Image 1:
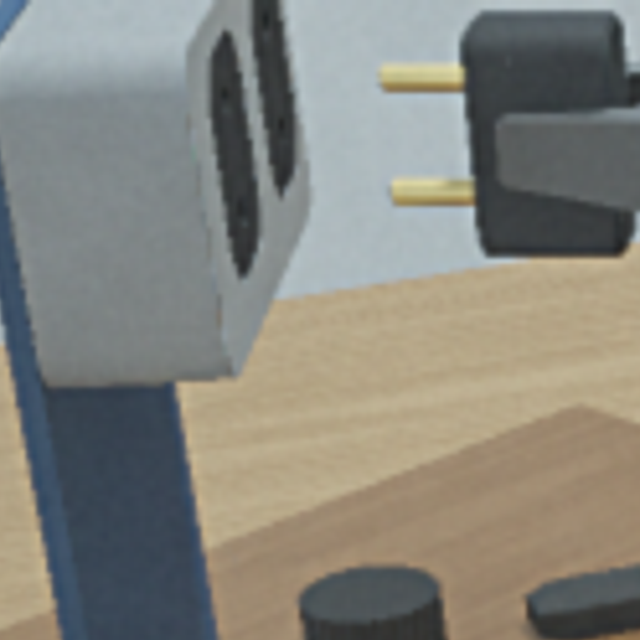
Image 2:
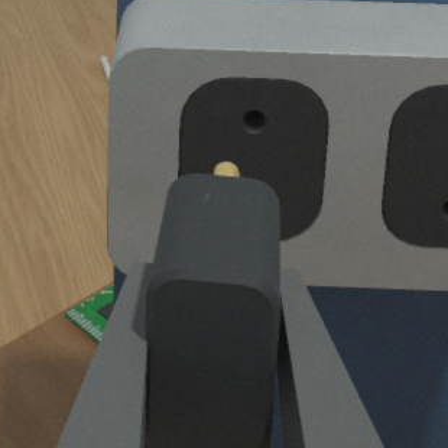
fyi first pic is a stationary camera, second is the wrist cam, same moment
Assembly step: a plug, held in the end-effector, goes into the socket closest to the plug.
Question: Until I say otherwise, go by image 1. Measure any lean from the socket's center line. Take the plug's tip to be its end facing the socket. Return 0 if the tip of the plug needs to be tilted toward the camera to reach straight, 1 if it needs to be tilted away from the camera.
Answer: 0
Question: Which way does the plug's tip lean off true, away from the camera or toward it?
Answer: Away
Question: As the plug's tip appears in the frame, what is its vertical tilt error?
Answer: Tip tilted up
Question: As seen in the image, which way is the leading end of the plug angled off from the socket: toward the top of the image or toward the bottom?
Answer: top
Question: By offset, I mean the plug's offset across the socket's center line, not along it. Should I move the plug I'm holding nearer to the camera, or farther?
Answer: I should move it farther.
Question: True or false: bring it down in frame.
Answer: True
